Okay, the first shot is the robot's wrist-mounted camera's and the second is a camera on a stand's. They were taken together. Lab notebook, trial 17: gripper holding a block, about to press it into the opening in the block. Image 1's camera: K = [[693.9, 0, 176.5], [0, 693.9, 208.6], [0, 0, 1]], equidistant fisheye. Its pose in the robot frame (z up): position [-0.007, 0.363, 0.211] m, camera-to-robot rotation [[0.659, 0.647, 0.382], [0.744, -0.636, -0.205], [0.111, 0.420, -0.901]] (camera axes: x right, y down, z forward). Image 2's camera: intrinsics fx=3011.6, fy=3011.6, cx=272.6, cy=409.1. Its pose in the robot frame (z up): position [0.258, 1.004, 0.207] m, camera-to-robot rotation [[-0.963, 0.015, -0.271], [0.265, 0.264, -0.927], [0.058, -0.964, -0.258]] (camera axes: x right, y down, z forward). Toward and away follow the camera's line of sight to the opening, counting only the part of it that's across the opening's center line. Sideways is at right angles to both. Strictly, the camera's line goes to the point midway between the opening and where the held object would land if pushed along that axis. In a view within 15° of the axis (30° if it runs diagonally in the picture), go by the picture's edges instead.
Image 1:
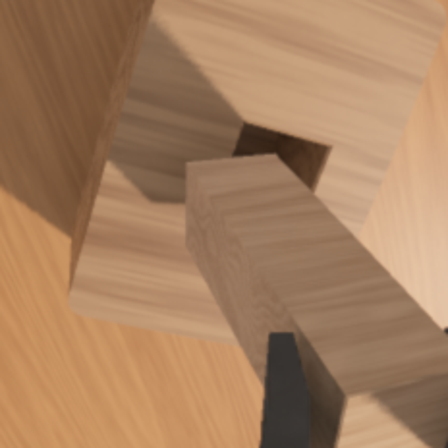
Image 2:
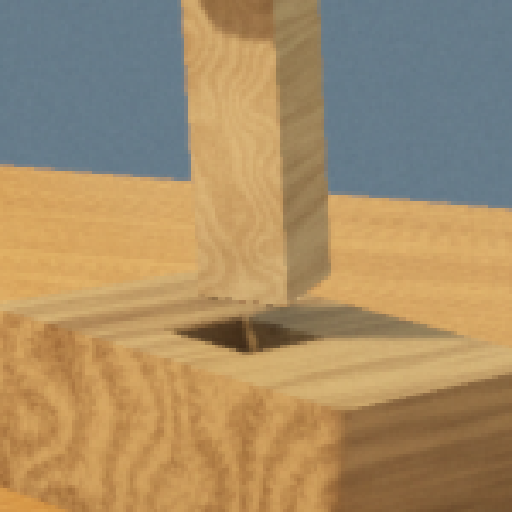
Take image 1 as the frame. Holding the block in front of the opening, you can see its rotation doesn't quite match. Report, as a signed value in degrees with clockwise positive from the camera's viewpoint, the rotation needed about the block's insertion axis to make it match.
+17.3 degrees
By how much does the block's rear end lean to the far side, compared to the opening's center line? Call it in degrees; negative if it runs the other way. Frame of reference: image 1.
6.2
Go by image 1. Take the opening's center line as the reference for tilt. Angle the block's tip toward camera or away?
away
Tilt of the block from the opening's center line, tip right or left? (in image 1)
Left
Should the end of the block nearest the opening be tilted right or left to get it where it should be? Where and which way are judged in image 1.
right
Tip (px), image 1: (229, 199)
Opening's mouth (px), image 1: (272, 177)
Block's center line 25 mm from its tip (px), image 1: (264, 247)
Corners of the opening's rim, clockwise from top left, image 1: (244, 122), (329, 147), (297, 227), (214, 207)
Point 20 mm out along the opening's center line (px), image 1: (291, 208)
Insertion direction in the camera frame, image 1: [-0.11, -0.42, 0.90]
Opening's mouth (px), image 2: (245, 334)
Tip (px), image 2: (265, 286)
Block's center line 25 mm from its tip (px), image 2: (260, 185)
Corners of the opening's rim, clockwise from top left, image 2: (169, 330), (243, 316), (320, 338), (246, 352)
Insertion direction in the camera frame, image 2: [-0.06, 0.96, 0.26]
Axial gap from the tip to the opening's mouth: 8.7 mm
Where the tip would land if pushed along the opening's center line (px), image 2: (263, 322)
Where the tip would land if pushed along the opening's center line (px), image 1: (223, 185)
